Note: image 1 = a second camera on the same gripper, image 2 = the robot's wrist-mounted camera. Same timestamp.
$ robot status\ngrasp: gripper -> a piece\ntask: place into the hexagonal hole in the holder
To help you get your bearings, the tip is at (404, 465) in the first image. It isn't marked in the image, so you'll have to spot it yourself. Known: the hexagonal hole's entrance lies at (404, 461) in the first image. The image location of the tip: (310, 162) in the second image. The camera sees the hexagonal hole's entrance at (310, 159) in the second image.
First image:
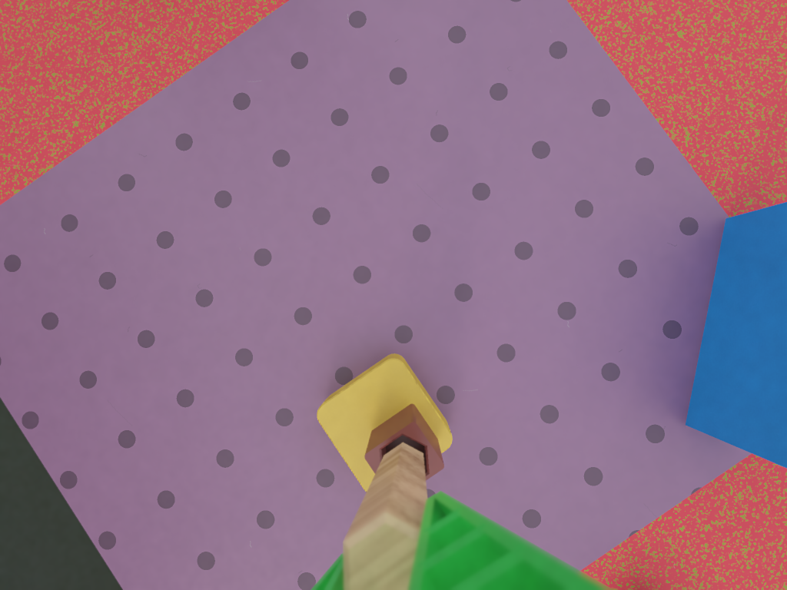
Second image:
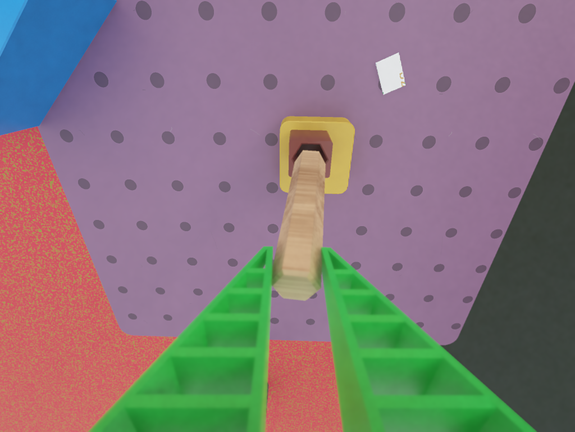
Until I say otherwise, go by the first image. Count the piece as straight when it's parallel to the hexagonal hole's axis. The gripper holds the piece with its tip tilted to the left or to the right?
The tip is tilted to the right.
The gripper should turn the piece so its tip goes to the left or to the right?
So the tip goes to the left.
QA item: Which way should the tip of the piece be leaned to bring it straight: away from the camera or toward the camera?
The tip should be leaned 12° toward the camera.
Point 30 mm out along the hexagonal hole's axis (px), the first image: (404, 498)
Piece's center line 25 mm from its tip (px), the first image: (402, 481)
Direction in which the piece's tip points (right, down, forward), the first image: [0.06, 0.23, 0.97]
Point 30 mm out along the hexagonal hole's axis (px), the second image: (312, 178)
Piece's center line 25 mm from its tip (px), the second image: (307, 185)
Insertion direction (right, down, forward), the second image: [0.03, -0.48, 0.88]
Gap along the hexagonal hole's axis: 4.5 mm
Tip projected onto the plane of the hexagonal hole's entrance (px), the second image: (309, 159)
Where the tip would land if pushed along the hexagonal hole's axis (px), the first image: (404, 461)
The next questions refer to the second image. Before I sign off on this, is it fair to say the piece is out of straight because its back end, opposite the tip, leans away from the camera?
Yes
